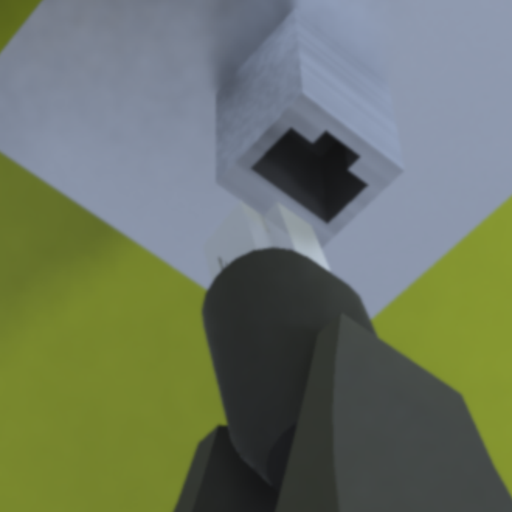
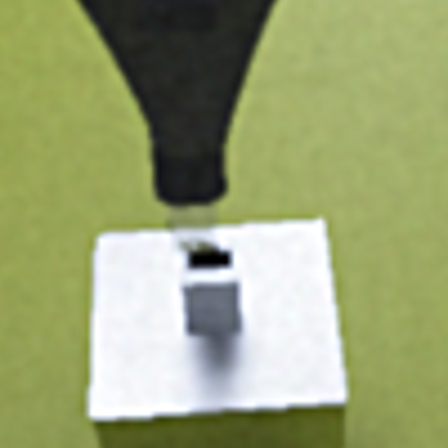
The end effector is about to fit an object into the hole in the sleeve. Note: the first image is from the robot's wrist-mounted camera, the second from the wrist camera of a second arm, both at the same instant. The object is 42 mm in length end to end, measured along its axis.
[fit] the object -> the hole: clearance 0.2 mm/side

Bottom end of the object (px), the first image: (261, 249)
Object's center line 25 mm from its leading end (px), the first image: (301, 367)
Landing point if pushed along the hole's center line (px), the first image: (259, 192)
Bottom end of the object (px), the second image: (194, 244)
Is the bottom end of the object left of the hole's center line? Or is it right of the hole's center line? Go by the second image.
Left
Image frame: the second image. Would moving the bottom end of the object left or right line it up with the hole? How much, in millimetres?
Right, 3.3 mm
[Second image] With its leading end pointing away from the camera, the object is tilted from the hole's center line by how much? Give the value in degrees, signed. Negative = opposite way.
-11
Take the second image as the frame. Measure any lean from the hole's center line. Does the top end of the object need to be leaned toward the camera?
Yes
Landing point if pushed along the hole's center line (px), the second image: (197, 276)
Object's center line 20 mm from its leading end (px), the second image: (189, 174)
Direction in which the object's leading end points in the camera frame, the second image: [-0.02, 0.81, 0.59]
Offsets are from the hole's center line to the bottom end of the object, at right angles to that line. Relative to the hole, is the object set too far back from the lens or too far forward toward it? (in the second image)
Too far forward toward the lens, 5.2 mm.
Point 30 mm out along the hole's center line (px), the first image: (324, 338)
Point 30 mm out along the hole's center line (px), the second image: (202, 173)
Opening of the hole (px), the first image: (309, 176)
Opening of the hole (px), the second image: (209, 260)
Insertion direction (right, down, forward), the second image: [-0.03, 0.68, 0.73]
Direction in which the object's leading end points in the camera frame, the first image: [-0.11, -0.54, 0.83]
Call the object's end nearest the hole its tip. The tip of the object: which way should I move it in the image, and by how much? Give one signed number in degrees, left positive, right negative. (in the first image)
-8°
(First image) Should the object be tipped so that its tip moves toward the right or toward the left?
Its tip should move toward the right.
